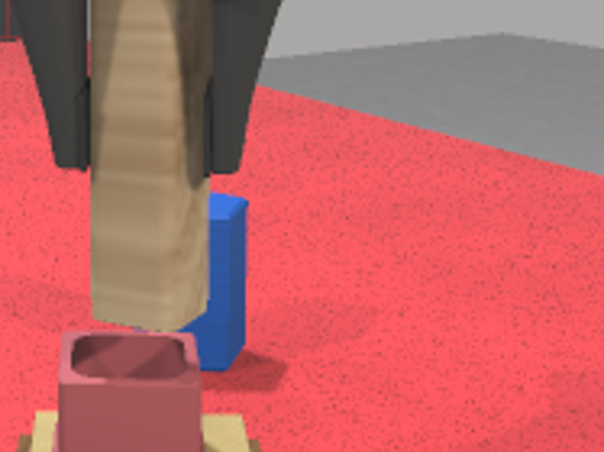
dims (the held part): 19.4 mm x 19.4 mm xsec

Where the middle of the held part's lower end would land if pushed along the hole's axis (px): [149, 366]
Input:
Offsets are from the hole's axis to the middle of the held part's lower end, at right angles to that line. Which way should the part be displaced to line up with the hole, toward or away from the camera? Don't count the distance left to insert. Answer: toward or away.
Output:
away
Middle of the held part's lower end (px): [149, 313]
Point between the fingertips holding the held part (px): [149, 161]
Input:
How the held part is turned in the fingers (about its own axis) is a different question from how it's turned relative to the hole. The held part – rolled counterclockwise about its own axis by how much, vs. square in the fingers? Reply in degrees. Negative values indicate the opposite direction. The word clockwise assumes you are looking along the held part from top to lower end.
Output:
-18
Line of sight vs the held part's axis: 71°
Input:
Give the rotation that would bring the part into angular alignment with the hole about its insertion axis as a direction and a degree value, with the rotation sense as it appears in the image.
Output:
anticlockwise 27 deg
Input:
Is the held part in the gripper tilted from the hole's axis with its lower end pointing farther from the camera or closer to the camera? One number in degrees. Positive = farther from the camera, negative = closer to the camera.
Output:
-1
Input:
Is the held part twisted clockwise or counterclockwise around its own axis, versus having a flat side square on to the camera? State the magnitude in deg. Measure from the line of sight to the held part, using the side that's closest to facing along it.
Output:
26° clockwise
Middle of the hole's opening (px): [128, 355]
